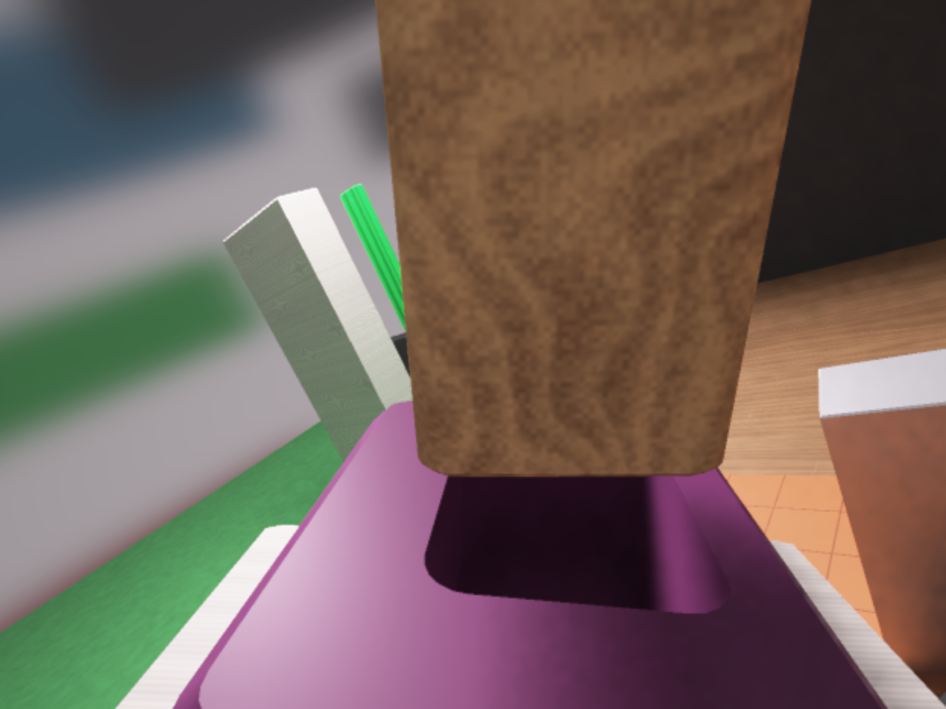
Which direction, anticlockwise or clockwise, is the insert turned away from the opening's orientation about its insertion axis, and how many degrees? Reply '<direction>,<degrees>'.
anticlockwise,3
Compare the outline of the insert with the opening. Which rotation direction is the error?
Counterclockwise
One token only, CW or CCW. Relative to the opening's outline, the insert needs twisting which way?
CW
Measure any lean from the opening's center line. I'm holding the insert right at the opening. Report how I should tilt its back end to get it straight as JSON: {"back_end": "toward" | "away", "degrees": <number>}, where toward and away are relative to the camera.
{"back_end": "away", "degrees": 6}
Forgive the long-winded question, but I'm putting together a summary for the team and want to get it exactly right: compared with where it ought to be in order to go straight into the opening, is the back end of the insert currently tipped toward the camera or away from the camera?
Toward
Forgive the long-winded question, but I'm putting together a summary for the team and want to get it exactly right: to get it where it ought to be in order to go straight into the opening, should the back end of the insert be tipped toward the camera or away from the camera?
Away
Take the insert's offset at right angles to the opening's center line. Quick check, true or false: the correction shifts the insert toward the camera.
False
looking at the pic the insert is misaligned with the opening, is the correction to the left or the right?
to the right
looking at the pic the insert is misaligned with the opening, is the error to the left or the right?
to the left
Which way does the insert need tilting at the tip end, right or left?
Left
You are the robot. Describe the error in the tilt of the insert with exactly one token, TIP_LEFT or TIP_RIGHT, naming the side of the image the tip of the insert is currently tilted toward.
TIP_RIGHT
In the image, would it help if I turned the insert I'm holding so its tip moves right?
No
